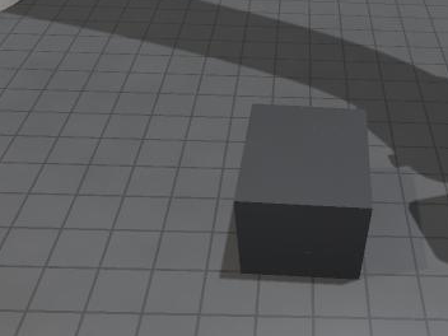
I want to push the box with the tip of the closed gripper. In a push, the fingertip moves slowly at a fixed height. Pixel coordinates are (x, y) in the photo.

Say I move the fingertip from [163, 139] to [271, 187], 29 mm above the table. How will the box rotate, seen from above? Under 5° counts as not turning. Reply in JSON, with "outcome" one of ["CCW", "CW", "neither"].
{"outcome": "CCW"}
